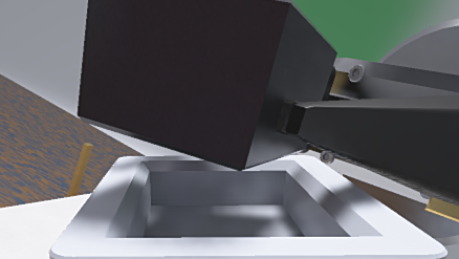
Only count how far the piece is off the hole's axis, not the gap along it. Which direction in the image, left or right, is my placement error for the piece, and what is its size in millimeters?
Left, 3 mm
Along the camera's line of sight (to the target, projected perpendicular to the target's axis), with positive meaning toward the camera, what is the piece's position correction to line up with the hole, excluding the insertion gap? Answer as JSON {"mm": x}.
{"mm": 6}
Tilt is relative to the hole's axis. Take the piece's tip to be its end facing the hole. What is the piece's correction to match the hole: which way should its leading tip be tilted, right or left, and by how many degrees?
Right, 13 degrees
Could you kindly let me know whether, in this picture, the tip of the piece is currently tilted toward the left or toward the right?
The tip is tilted toward the left.
